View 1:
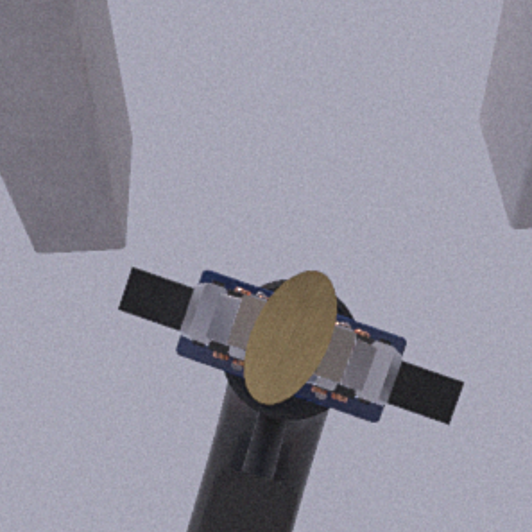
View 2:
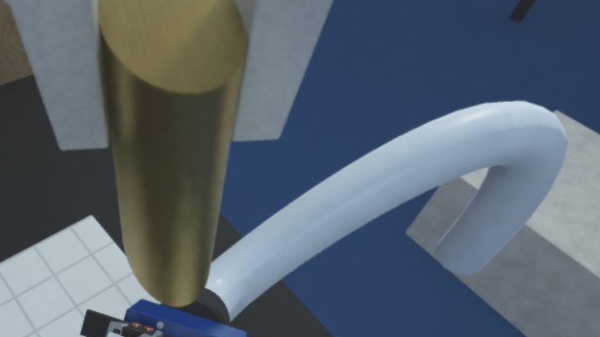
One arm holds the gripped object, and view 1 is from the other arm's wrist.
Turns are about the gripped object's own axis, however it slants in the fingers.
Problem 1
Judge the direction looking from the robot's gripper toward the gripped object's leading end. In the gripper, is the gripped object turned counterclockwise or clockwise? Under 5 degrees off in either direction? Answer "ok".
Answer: Counterclockwise
